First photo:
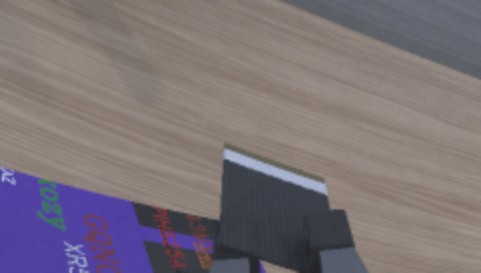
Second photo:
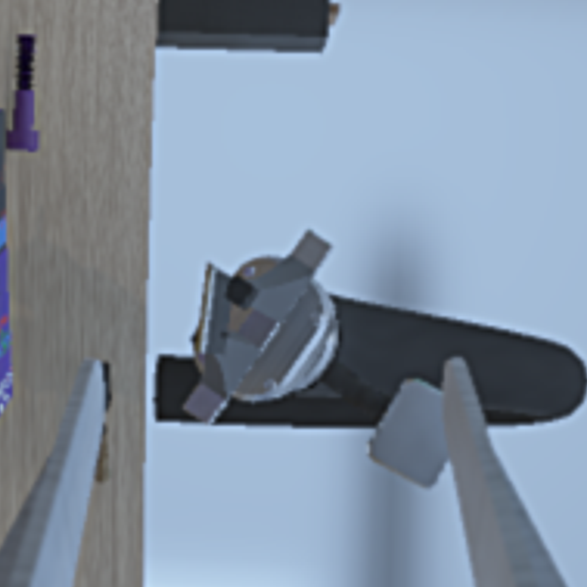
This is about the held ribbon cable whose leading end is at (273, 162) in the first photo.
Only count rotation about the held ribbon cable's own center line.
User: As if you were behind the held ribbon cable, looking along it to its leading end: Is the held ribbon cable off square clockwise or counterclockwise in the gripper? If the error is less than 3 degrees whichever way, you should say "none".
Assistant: Clockwise
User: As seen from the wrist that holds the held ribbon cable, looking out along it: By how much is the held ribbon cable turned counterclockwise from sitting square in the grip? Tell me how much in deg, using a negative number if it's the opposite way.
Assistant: -28
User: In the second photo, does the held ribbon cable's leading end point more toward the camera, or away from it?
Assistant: Toward
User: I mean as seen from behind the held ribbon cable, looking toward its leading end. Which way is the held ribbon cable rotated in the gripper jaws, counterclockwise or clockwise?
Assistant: Clockwise
